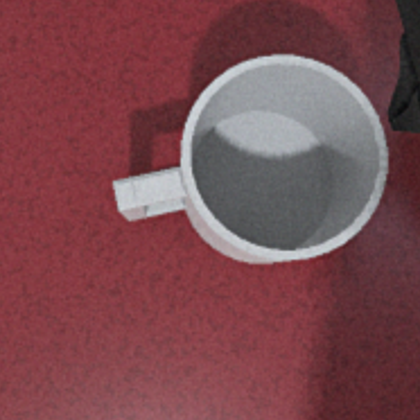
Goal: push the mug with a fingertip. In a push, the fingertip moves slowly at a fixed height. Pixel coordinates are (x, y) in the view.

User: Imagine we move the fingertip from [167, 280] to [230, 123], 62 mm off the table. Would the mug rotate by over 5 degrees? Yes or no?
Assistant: Yes
